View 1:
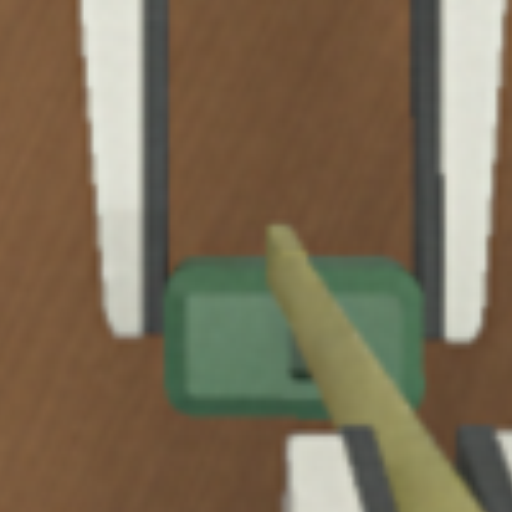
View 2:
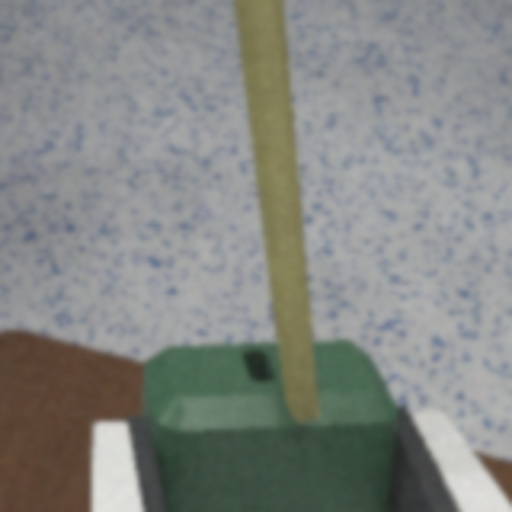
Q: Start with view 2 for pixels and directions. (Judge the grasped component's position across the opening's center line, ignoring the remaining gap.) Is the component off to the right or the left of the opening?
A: It's off to the right.

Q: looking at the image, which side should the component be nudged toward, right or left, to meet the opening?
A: left

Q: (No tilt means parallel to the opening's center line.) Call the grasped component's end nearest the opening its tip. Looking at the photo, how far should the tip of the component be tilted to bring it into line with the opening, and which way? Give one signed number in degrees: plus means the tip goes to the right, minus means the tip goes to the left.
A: -9.0°

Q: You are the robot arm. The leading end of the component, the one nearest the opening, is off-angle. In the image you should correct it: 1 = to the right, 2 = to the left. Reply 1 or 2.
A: 2

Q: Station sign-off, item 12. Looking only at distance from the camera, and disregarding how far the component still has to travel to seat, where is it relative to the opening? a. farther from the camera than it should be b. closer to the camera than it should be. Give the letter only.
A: b

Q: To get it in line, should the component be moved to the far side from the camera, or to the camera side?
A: To the far side from the camera, 8 mm.

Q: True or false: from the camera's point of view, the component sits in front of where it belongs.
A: True

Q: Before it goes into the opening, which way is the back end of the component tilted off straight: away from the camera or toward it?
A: The back end is tilted 6.9° away from the camera.
